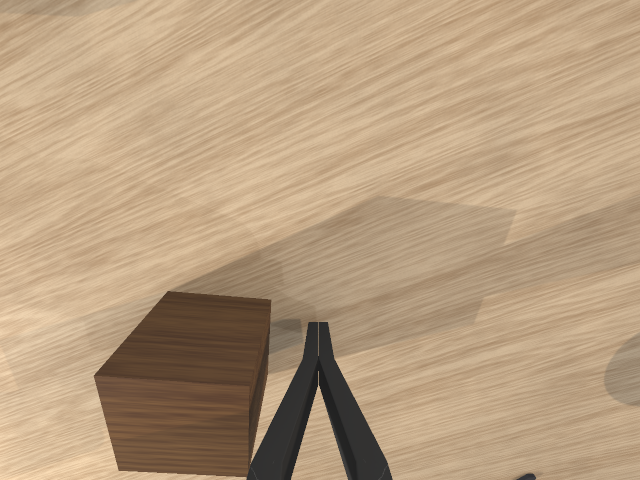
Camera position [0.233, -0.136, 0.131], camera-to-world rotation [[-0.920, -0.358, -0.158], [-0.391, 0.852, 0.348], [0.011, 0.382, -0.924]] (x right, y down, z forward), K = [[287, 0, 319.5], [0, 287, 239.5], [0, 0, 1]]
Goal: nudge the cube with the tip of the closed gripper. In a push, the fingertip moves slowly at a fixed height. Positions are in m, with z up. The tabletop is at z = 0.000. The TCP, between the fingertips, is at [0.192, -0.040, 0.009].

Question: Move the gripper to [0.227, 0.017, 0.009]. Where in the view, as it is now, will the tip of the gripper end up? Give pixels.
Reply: [223, 387]

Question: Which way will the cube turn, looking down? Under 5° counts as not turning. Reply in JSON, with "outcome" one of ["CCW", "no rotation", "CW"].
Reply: {"outcome": "CW"}

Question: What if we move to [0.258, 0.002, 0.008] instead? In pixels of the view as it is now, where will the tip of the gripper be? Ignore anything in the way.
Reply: [177, 353]

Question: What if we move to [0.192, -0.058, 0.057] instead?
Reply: [339, 388]
